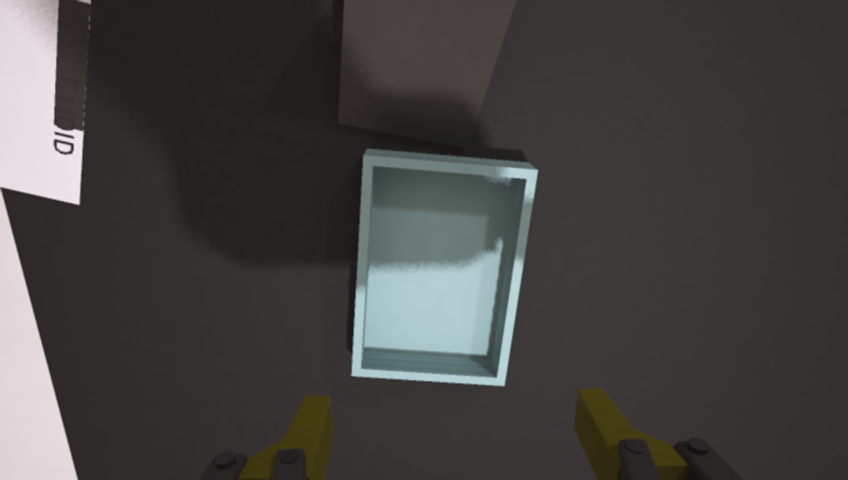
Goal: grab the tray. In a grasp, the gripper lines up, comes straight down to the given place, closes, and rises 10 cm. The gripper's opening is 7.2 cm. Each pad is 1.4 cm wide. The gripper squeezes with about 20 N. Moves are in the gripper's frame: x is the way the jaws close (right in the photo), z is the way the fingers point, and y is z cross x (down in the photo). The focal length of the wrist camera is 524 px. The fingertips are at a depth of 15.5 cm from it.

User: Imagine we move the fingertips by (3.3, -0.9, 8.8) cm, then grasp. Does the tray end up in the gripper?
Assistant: Yes.
